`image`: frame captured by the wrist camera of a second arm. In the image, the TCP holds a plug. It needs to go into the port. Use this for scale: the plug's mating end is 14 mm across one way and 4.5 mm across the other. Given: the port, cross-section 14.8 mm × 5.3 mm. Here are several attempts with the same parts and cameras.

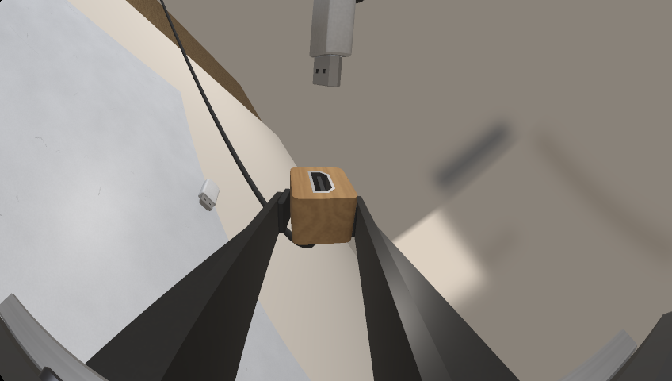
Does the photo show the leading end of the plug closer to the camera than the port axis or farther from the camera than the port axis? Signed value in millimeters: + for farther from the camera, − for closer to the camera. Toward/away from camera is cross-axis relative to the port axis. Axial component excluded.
4.2
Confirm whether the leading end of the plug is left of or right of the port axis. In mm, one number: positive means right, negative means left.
-0.6

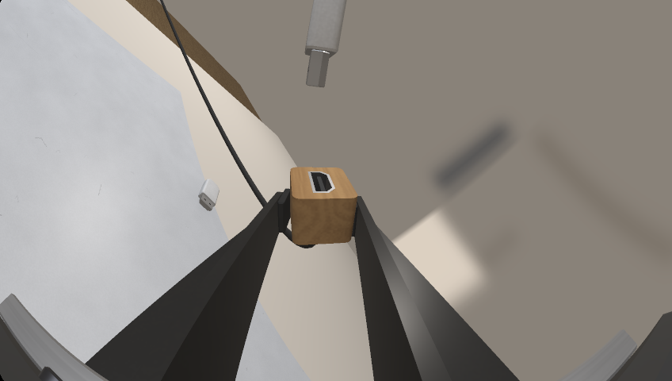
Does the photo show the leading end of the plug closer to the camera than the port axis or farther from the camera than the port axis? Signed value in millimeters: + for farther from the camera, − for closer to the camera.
-4.4
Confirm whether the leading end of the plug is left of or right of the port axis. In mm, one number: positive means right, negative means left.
-3.9

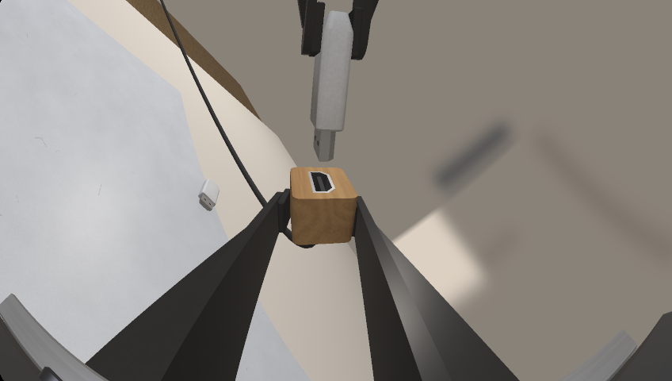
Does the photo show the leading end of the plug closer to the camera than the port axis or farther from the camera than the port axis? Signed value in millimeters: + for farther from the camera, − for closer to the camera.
0.0
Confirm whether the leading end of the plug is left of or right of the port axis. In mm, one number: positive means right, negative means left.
0.0

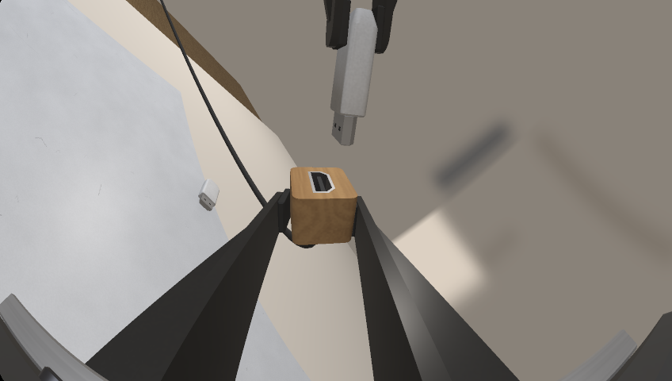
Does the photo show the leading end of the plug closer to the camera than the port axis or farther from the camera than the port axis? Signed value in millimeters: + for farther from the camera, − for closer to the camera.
5.3
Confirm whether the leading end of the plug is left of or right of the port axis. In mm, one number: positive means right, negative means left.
5.7

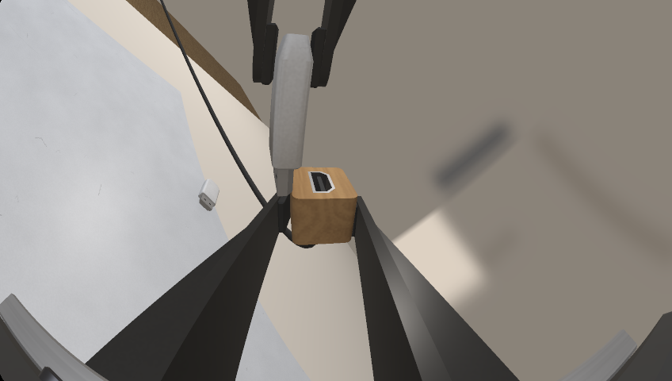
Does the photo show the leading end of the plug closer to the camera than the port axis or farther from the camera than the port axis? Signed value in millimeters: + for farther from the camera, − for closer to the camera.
-4.7
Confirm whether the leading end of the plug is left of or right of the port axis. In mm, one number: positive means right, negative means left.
-11.9

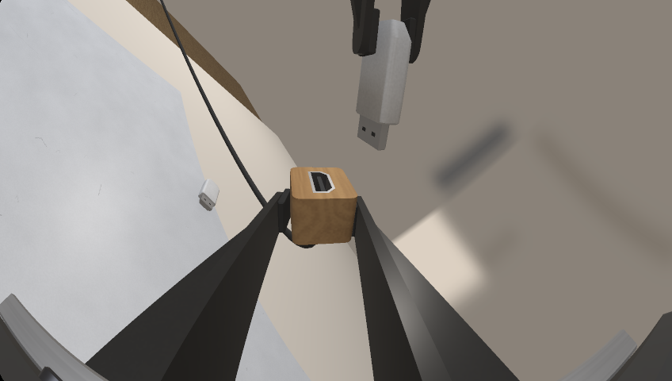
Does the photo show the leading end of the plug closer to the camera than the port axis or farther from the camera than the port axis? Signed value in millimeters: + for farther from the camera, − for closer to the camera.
11.4
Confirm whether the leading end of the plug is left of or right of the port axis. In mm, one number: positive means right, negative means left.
15.5

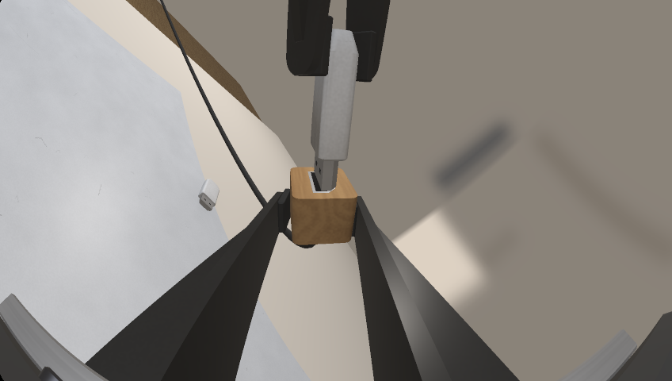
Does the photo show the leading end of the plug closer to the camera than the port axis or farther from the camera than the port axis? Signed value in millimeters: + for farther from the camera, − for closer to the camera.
-5.5
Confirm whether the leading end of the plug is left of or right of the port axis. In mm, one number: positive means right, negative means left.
1.1

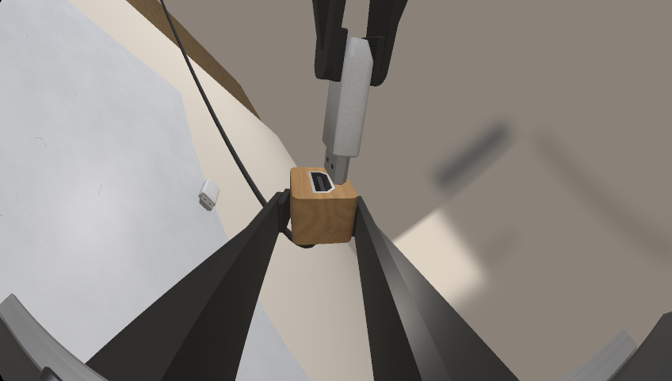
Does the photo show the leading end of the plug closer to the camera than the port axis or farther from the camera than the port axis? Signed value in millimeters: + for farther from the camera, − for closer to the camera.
0.2
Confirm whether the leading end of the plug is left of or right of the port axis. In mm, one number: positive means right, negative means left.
4.3
